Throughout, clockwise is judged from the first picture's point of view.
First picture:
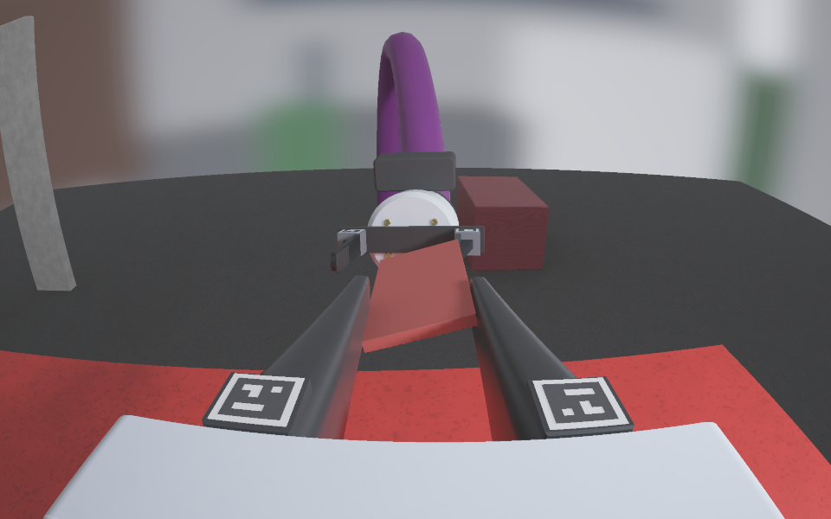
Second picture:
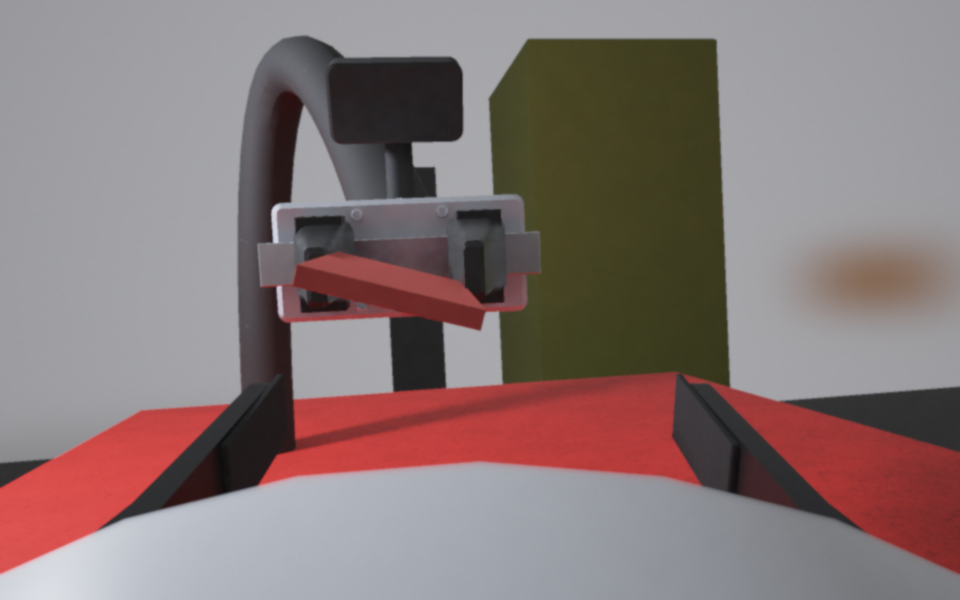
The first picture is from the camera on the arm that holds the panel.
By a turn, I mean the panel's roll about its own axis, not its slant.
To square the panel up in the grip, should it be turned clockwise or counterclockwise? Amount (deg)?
clockwise, 17 degrees
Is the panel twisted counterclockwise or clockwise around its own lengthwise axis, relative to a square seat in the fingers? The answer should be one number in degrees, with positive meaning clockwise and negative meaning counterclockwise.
-17
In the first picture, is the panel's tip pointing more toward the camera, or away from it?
away
